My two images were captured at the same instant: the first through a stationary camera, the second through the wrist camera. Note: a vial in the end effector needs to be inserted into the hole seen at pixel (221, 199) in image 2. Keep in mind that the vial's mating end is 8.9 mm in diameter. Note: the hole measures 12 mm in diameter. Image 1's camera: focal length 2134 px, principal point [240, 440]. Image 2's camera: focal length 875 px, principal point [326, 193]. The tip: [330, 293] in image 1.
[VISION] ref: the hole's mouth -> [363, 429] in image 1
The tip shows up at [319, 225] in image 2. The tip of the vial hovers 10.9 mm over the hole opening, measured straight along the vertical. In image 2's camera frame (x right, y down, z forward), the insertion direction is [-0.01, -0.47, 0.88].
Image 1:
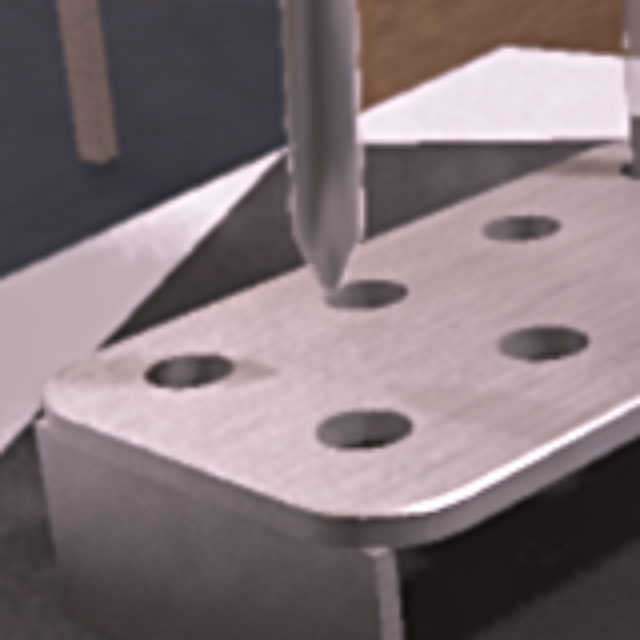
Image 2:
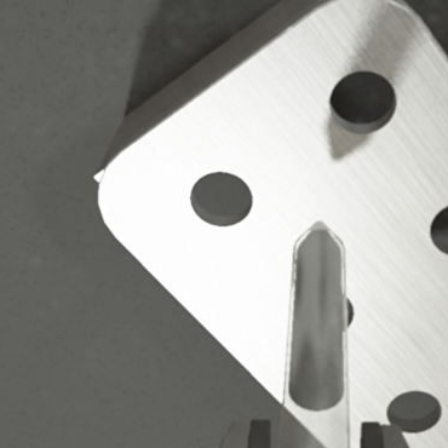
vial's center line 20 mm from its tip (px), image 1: [324, 138]
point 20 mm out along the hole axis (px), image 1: [349, 271]
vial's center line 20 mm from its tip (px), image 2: [318, 295]
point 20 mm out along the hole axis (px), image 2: [210, 257]
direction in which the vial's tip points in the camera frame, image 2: [0.00, -0.51, 0.86]
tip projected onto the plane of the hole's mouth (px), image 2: [319, 196]
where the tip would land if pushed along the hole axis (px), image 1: [338, 373]
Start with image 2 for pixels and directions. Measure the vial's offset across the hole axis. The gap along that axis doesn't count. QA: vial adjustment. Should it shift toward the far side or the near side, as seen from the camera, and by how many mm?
Far side, 3 mm
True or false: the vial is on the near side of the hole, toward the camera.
True
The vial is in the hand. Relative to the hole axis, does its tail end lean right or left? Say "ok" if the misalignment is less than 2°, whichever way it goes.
ok
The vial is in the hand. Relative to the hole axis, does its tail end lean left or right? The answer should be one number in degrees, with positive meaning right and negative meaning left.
-1
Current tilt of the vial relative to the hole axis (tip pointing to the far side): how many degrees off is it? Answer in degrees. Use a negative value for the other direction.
-3
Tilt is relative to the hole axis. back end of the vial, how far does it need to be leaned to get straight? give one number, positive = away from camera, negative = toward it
-3°
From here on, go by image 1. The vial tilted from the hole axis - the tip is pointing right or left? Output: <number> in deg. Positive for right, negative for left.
-3
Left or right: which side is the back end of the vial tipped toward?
Right
